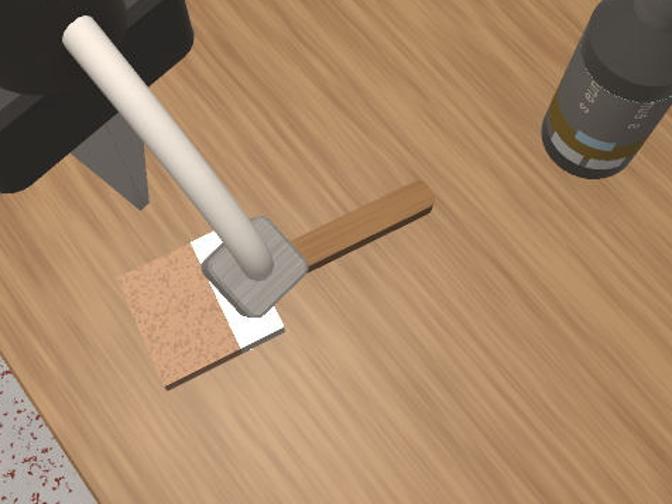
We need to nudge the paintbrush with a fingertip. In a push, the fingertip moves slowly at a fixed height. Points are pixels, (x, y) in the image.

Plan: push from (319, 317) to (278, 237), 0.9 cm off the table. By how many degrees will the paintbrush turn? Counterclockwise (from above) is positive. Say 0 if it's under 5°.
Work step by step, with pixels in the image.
In the image, it goes mostly up.
The center of mass is at (250, 280).
The push's line passes right of the center of mass.
Pushing up, right of the center of mass, turns it counterclockwise.
Answer: 21
